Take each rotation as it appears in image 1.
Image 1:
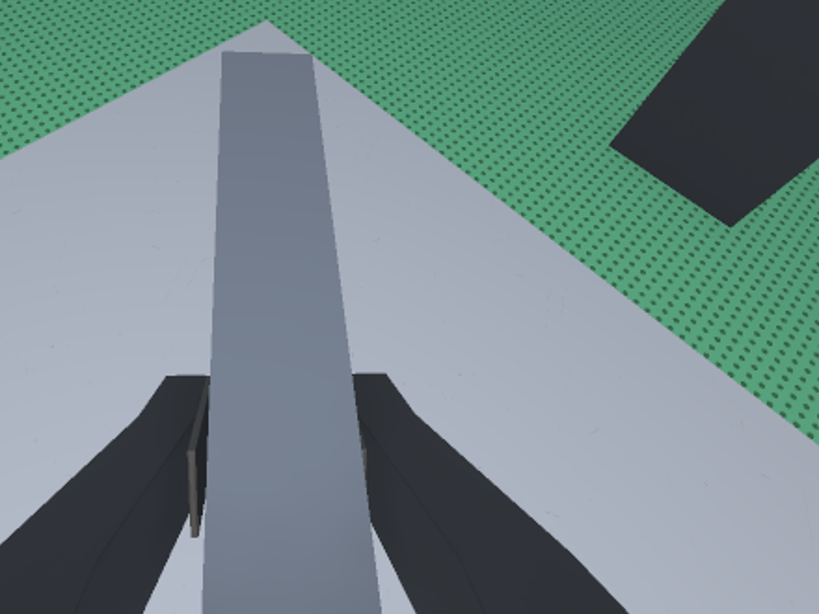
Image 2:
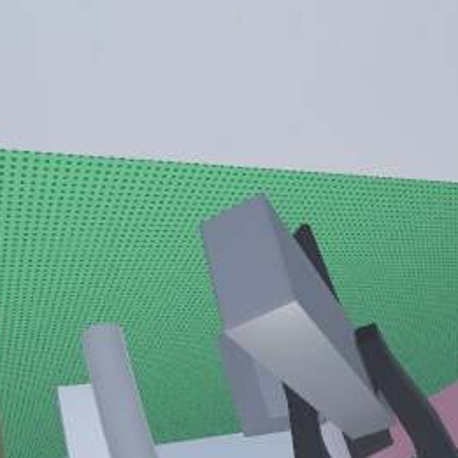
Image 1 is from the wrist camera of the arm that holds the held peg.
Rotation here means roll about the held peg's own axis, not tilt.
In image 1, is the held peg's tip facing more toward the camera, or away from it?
Away

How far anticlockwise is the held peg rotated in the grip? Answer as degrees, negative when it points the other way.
-4
